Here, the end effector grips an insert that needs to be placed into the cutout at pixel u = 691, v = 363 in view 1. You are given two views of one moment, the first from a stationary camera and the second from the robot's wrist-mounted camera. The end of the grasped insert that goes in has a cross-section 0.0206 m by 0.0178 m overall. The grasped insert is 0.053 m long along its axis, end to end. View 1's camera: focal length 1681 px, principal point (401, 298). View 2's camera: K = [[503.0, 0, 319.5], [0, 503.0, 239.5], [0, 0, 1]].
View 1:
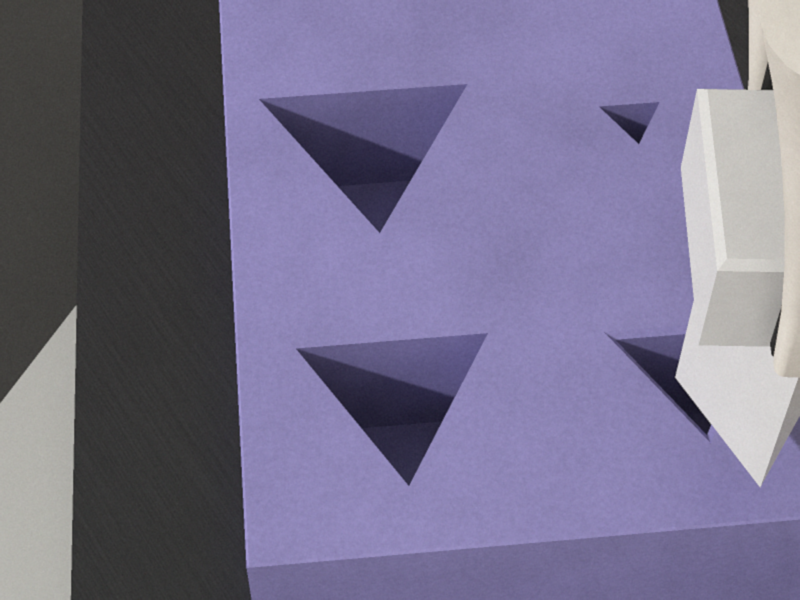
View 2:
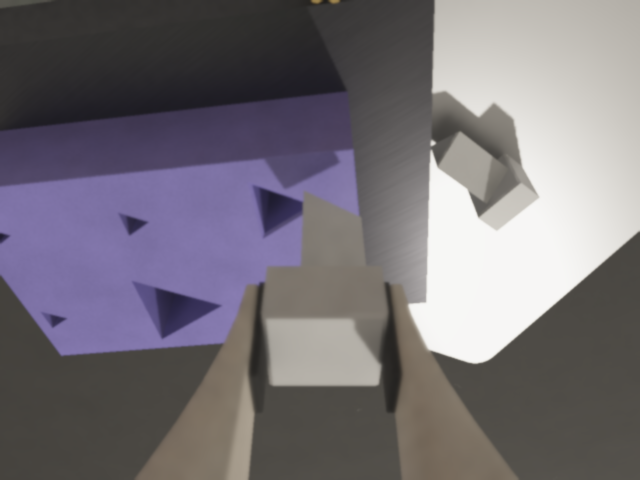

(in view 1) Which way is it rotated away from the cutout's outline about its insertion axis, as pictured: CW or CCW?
CW
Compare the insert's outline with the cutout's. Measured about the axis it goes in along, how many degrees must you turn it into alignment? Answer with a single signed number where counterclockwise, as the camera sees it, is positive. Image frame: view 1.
+7 degrees
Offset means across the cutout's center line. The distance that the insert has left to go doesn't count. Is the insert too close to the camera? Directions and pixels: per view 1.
Yes.
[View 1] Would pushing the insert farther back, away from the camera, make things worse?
No
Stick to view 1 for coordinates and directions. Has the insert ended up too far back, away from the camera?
No
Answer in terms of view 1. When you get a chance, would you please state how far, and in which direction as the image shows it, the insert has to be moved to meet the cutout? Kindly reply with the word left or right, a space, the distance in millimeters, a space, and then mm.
left 10.2 mm
